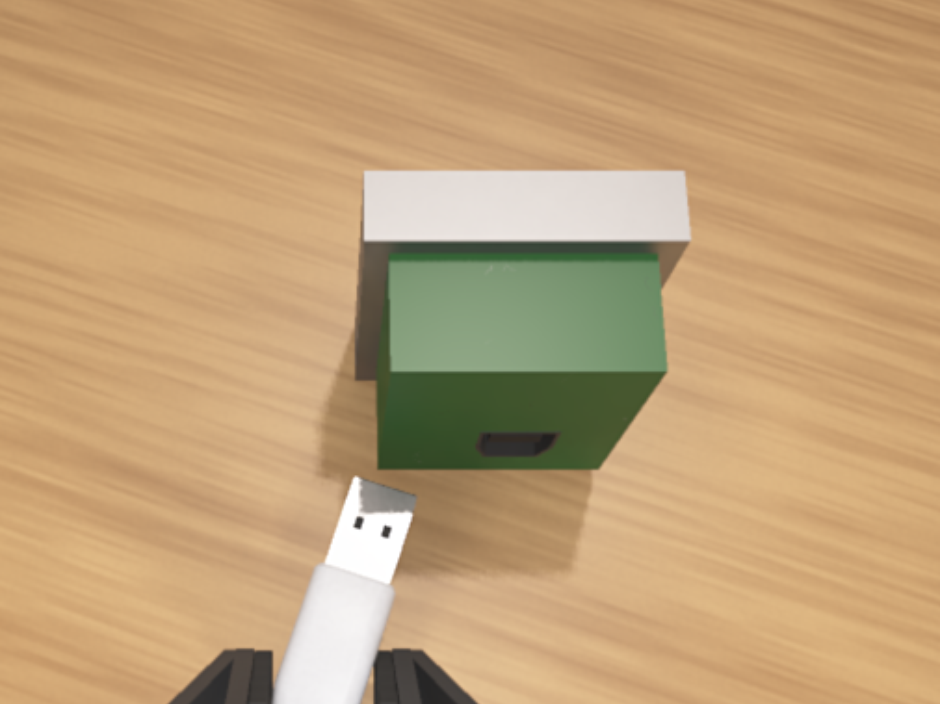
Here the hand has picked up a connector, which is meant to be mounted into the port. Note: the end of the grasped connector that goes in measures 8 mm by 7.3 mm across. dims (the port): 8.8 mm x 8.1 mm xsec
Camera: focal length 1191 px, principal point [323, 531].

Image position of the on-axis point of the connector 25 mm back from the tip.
[322, 682]
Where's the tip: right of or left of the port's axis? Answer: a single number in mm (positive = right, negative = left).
-16.3
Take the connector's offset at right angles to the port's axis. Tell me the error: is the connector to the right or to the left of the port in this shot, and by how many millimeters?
To the left, 16.3 millimeters
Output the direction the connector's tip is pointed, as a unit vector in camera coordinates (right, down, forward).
[0.32, -0.91, 0.27]
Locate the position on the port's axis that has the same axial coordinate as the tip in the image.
[516, 484]
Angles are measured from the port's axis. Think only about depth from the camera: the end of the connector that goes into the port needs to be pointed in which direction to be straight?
Toward the camera
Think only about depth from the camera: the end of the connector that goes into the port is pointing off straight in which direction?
Away from the camera
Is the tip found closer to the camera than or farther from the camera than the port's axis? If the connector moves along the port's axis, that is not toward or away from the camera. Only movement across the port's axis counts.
farther
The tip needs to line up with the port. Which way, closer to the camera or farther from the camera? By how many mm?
closer, 2.5 mm
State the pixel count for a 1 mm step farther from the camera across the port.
2.8
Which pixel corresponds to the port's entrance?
[515, 444]
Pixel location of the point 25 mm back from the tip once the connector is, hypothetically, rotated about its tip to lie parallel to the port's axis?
[388, 693]
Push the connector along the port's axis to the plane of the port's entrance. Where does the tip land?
[384, 456]
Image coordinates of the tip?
[385, 494]
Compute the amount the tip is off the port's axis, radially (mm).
16.4 mm
